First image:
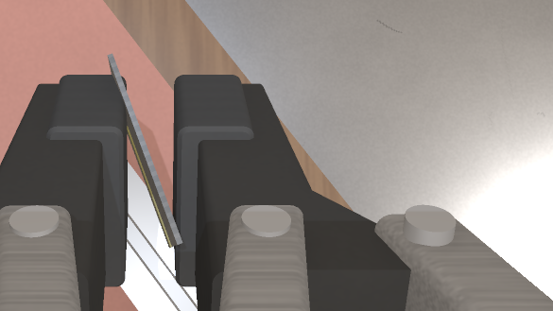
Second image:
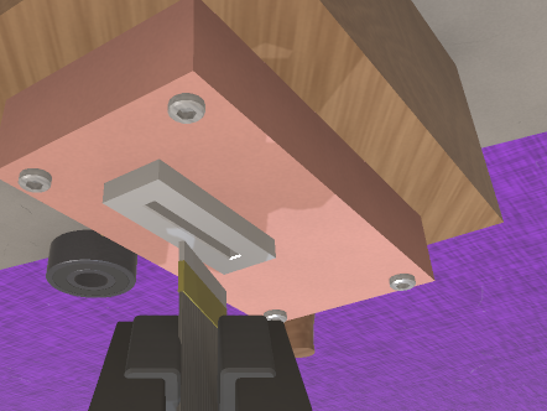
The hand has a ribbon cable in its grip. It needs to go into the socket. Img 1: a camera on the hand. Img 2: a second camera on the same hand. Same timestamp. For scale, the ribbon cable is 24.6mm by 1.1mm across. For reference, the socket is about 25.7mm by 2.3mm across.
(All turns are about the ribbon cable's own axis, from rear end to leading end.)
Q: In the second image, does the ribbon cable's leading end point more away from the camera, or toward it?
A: Away
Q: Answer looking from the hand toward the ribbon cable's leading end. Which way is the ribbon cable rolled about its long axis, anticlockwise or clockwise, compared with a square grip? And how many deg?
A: Anticlockwise, 20°
